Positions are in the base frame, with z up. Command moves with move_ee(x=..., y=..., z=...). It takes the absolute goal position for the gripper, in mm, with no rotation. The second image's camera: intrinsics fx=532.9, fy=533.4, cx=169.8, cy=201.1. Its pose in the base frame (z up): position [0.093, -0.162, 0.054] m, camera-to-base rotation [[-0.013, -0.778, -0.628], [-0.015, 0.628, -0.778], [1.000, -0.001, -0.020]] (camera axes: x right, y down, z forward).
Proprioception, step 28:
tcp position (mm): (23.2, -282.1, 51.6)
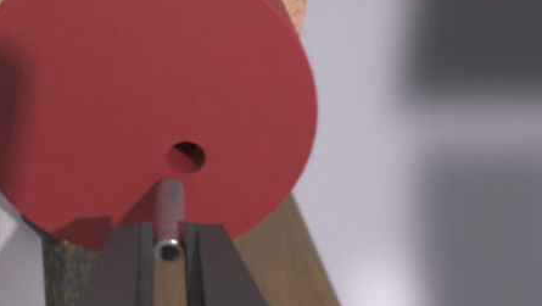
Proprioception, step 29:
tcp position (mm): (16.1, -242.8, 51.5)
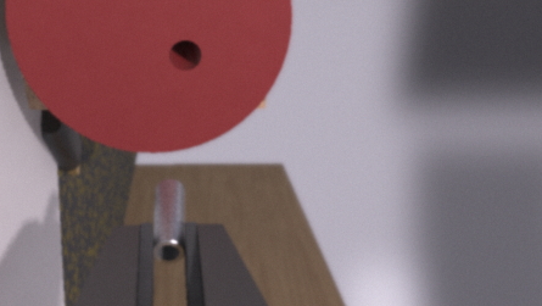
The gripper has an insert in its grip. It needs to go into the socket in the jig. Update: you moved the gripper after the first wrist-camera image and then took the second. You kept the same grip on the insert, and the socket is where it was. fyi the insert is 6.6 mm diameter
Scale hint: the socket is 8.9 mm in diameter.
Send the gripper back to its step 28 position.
move_ee(x=23.2, y=-282.1, z=51.6)
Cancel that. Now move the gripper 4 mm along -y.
move_ee(x=16.1, y=-246.8, z=51.5)
